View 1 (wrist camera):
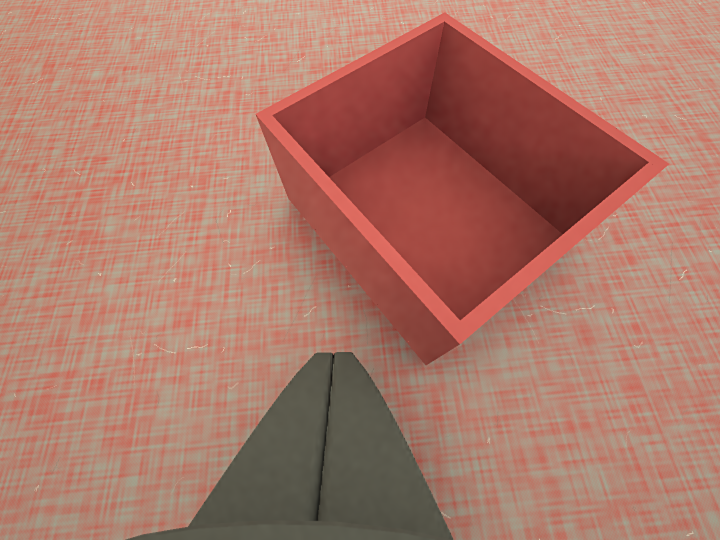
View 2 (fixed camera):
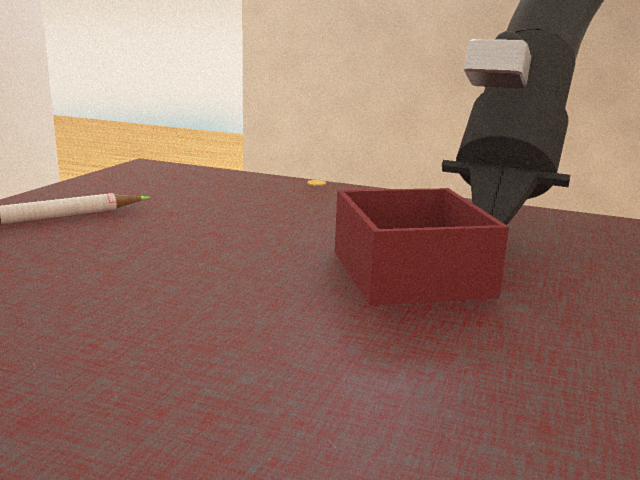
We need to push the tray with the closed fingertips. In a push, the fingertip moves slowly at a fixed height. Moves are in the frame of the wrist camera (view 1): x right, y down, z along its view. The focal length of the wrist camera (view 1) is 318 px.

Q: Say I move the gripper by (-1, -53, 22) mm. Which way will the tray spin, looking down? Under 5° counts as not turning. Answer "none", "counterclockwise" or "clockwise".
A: clockwise
